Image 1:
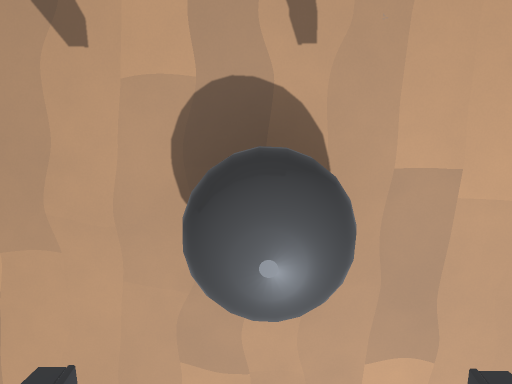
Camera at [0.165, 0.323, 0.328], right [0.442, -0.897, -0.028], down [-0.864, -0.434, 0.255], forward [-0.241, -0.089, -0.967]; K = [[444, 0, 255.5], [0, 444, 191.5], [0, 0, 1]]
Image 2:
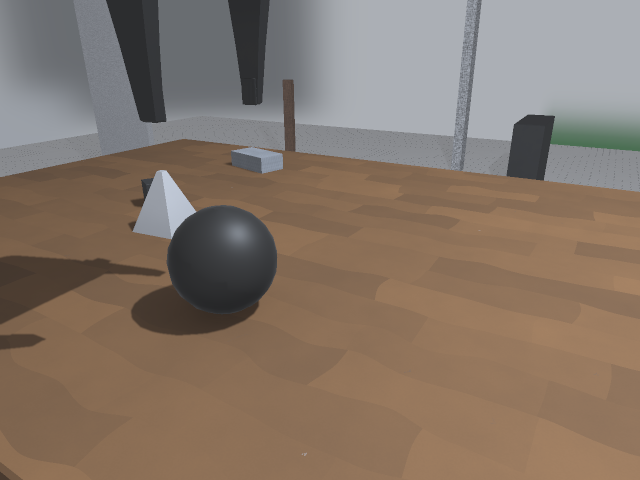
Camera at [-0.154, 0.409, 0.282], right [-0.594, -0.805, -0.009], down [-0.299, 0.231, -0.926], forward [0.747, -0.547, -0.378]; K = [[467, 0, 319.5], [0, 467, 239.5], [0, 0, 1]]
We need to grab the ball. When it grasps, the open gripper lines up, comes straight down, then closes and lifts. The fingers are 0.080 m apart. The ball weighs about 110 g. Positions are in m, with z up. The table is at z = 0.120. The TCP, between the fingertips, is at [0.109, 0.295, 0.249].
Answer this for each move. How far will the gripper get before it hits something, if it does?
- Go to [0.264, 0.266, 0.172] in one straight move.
All the way
